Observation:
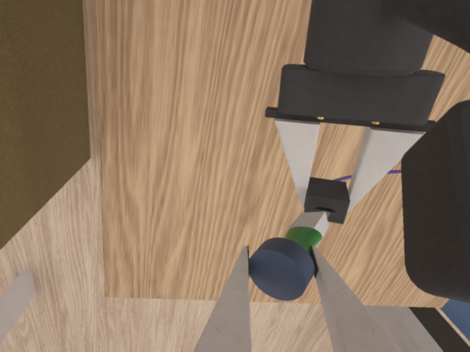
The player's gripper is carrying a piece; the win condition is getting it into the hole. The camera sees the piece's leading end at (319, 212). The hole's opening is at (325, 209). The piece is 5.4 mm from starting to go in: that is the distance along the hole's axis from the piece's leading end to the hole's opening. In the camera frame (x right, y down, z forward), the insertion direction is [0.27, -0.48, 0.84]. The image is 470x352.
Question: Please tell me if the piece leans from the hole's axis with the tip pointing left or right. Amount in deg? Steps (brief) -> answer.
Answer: Tip at (319, 212)
50 mm back along its center line: (297, 243)
If it were straight, that would be at (322, 263)
The difference has a component of 23.3 px left
At about 1.72 px/mm, that's 23.3 / 1.72 = 13.5 mm
Its rear end leans asin(13.5 / 50) = 16° that way, so its tip points right
Final answer: 16° right
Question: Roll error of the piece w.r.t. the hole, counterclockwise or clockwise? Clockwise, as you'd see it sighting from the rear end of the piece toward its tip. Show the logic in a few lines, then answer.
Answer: Across its tip, its midline runs from (311, 213) to (329, 212)
Matched to the hole, that would run from (311, 209) to (329, 215)
So it's rolled about 25° counterclockwise
Final answer: counterclockwise
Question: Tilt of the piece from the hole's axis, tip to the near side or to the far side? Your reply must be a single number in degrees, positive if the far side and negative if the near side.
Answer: +14
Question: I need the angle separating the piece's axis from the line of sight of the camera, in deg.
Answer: 28
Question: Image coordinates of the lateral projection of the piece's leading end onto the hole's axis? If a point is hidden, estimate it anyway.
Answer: (325, 213)
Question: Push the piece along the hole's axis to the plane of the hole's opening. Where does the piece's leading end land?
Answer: (319, 208)
